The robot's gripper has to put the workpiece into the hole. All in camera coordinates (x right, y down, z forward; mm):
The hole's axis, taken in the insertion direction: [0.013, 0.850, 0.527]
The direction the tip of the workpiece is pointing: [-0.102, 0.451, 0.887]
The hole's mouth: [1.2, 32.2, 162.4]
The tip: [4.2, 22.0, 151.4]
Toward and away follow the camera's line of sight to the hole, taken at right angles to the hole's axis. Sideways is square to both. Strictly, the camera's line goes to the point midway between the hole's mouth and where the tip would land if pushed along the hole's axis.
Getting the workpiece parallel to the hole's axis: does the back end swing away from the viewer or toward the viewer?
away
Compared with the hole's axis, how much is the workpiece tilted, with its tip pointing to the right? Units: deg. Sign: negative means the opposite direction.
-7
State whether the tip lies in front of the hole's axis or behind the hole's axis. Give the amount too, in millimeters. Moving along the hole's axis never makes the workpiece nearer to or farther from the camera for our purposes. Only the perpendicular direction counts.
4.0 mm in front
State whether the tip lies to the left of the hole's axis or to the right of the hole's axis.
right
